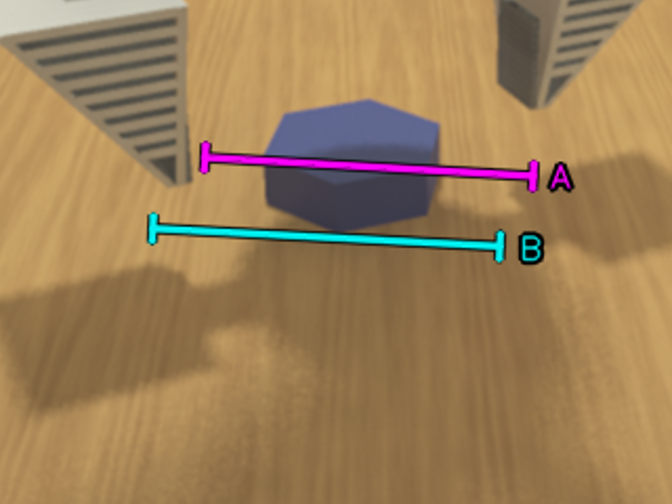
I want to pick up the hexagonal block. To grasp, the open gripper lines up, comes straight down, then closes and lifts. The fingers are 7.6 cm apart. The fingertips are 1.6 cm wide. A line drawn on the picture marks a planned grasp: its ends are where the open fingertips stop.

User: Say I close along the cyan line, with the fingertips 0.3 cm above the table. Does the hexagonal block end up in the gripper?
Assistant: No
